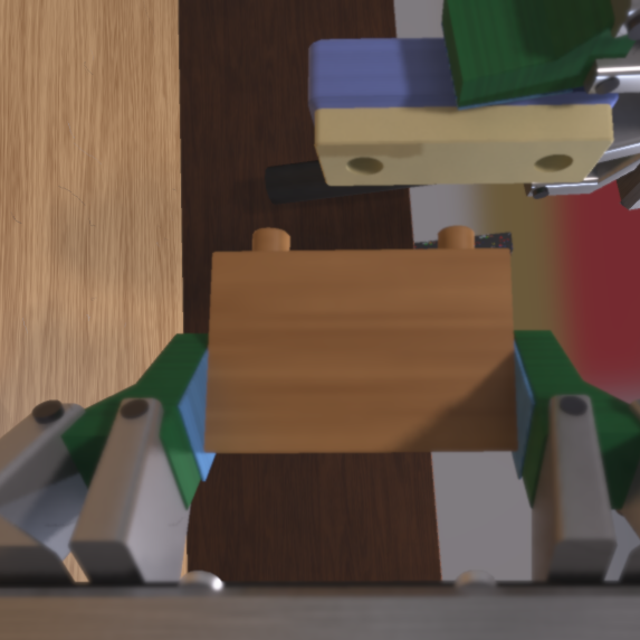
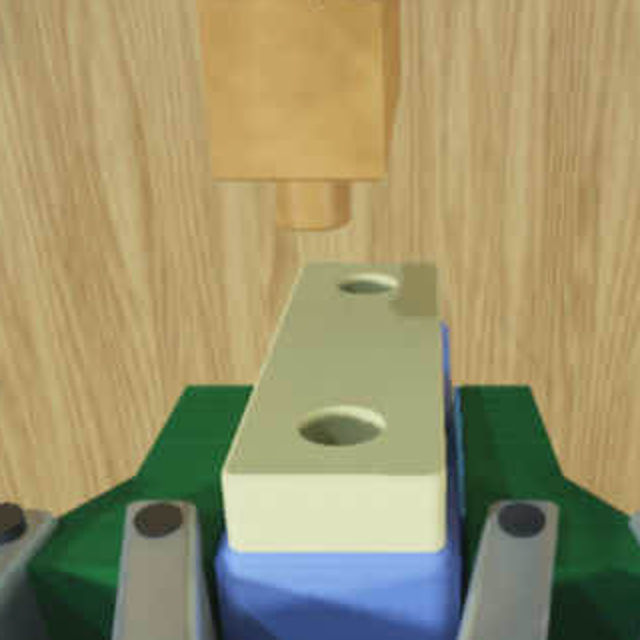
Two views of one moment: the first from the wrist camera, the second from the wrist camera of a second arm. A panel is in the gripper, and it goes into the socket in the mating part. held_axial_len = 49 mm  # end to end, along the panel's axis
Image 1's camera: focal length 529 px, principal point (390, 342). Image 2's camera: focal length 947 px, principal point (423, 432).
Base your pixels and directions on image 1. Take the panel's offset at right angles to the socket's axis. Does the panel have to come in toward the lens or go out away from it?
in
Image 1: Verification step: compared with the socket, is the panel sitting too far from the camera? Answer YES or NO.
YES
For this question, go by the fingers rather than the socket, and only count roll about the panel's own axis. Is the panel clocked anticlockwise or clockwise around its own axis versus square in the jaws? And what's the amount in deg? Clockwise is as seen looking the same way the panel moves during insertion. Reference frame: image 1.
0 degrees
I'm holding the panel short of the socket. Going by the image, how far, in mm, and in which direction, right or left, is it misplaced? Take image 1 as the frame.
22 mm, left
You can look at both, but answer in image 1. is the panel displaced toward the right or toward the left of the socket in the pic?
toward the left
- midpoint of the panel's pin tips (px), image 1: (363, 232)
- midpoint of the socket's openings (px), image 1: (458, 165)
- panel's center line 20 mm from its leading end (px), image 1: (363, 318)
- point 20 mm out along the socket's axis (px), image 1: (461, 251)
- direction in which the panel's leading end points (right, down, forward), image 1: [-0.01, -0.99, 0.15]
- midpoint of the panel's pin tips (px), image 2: (331, 180)
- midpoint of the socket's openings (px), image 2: (356, 342)
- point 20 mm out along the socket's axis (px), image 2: (350, 167)
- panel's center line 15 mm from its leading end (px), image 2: (326, 56)
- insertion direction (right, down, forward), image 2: [0.00, 0.89, 0.46]
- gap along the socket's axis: 14 mm
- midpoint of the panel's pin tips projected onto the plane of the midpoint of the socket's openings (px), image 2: (336, 282)
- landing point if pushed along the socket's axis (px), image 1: (363, 175)
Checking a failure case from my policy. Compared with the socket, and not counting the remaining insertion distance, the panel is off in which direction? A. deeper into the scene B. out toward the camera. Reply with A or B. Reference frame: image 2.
A
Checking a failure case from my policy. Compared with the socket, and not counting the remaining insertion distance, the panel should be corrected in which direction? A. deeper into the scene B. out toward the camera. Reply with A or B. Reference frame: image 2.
B
